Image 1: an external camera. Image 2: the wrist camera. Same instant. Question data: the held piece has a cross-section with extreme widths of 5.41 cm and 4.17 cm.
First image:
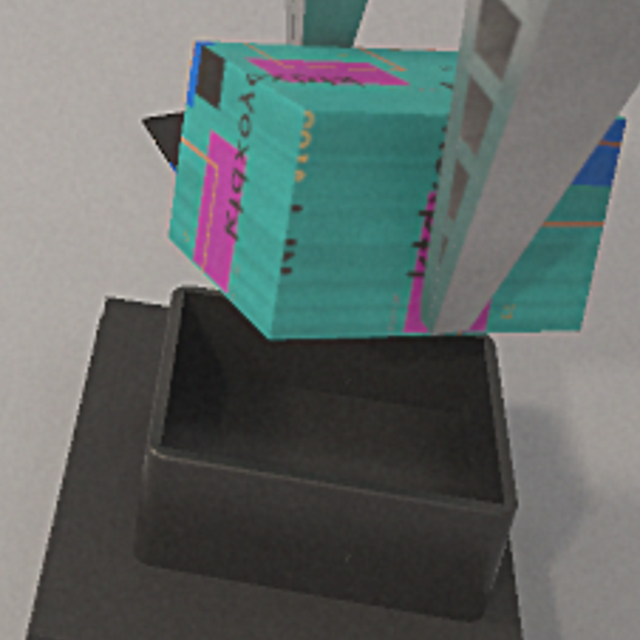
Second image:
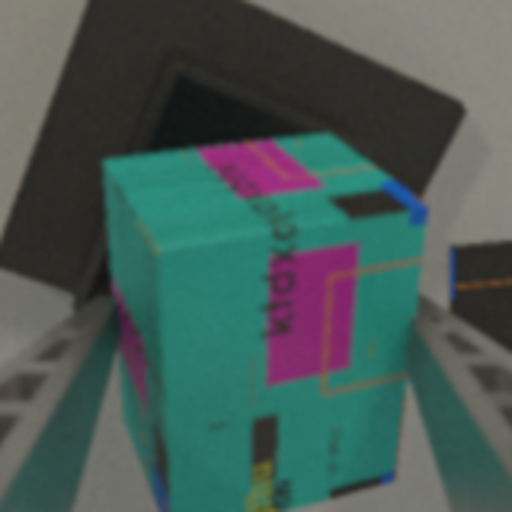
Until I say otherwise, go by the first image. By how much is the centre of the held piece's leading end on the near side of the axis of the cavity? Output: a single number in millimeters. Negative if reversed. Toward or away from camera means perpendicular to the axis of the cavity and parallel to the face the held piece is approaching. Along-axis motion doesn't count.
+1.5

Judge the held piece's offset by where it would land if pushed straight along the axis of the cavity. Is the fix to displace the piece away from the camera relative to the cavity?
Yes

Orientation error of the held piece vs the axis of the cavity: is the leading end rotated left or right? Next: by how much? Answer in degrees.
2.3° right

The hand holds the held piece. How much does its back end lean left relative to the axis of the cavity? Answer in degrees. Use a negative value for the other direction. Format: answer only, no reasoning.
+2.3

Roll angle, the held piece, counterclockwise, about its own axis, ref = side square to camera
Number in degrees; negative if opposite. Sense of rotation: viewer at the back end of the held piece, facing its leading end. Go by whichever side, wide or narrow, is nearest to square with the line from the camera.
+31.6

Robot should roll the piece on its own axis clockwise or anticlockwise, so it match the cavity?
clockwise

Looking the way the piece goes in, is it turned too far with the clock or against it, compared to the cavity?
Against it

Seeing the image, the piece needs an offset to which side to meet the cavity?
The left

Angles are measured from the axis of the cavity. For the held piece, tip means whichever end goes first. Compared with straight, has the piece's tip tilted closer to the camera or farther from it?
Closer to the camera.

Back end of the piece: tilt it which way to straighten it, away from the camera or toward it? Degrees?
Toward the camera, 15.2°
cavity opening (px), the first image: (331, 388)
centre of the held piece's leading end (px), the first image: (365, 283)
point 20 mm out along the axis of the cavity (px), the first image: (351, 297)
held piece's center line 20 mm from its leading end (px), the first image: (385, 167)
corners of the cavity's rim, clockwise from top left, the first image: (184, 290), (483, 337), (504, 504), (160, 446)
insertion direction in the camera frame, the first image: [-0.07, 0.85, 0.52]
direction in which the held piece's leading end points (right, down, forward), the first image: [-0.10, 0.96, 0.27]
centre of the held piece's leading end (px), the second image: (221, 280)
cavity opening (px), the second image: (221, 233)
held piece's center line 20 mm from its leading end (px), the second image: (260, 334)
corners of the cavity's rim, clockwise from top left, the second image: (178, 74), (365, 154), (259, 369), (81, 309)
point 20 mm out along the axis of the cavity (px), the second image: (230, 267)
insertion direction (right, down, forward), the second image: [-0.13, -0.37, 0.92]
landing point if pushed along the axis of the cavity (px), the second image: (211, 236)
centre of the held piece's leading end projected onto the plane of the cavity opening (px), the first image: (340, 396)

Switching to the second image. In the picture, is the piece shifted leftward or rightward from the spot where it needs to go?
It's shifted leftward.

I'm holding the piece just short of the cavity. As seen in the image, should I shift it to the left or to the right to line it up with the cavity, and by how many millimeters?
To the right, 2.3 mm

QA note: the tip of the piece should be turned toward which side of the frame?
Right

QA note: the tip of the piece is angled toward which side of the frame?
Left
